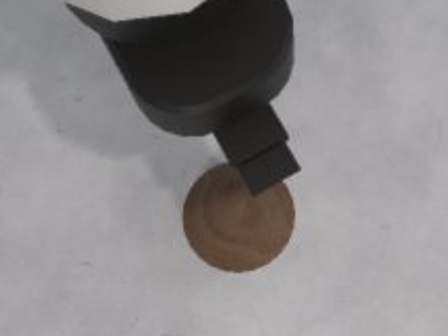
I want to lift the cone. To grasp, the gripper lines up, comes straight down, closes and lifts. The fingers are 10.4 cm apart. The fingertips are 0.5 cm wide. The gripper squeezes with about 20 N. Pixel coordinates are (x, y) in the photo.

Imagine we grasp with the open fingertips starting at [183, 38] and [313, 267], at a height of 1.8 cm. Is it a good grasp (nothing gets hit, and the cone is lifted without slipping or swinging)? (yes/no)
no
